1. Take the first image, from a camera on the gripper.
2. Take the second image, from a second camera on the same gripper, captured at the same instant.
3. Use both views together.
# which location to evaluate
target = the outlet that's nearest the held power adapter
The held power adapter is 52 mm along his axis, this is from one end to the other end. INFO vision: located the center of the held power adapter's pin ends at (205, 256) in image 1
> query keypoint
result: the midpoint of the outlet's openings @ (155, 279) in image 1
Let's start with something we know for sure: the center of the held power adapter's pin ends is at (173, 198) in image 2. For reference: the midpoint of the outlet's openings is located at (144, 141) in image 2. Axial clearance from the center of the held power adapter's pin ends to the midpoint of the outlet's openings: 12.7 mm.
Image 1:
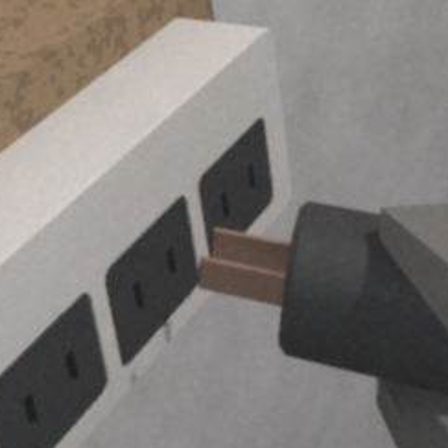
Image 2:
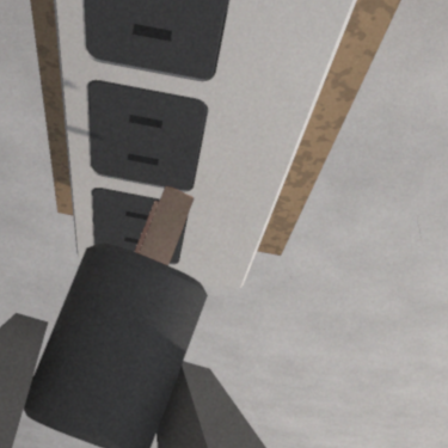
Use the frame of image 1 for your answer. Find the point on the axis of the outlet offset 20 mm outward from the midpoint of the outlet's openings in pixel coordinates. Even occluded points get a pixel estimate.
(240, 307)
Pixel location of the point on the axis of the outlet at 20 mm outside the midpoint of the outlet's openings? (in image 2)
(125, 215)
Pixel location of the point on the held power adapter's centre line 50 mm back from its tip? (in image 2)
(84, 424)
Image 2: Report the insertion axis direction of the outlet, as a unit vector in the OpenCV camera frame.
[0.18, -0.86, 0.47]
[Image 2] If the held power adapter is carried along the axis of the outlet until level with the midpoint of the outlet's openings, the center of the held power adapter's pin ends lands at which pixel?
(183, 152)
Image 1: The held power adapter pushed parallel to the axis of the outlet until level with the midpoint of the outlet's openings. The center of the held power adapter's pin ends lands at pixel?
(152, 240)
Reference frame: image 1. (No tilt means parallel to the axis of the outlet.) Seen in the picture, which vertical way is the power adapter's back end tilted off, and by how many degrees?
Up, 5°
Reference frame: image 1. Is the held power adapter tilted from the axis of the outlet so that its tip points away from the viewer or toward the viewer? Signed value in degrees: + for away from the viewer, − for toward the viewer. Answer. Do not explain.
-20
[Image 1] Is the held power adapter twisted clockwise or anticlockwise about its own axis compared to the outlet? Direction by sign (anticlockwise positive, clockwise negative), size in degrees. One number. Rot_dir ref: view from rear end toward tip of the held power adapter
-12
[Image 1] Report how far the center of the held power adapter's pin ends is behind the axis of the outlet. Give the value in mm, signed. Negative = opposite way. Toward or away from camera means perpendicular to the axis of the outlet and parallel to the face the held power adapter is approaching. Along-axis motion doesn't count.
-5.3
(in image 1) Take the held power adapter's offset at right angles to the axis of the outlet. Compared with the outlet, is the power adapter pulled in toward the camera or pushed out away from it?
Pulled in
